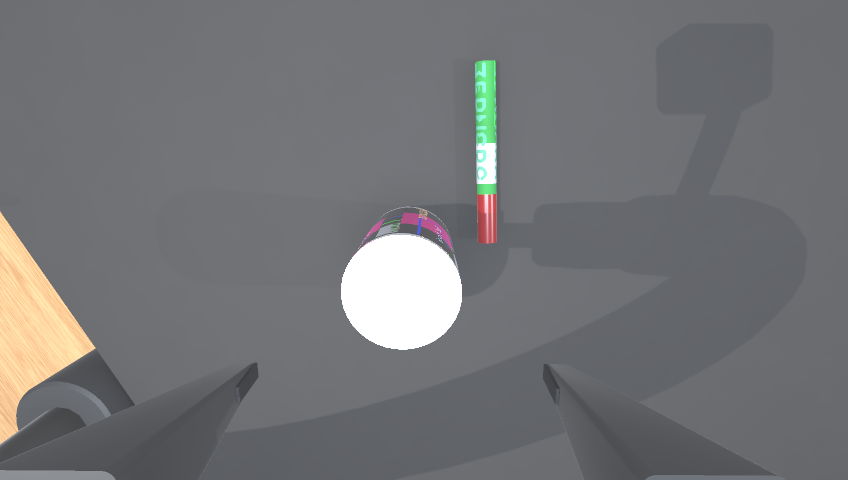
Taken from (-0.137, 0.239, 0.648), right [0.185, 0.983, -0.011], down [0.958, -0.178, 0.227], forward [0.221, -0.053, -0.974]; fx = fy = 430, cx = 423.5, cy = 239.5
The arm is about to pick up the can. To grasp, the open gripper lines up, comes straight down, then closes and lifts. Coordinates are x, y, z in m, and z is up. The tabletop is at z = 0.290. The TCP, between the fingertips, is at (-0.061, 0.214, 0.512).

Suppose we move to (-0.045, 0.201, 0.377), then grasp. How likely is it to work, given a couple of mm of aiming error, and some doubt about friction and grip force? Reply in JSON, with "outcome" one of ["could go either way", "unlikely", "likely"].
{"outcome": "likely"}

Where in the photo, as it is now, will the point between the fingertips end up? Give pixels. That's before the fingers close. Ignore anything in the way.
(398, 290)
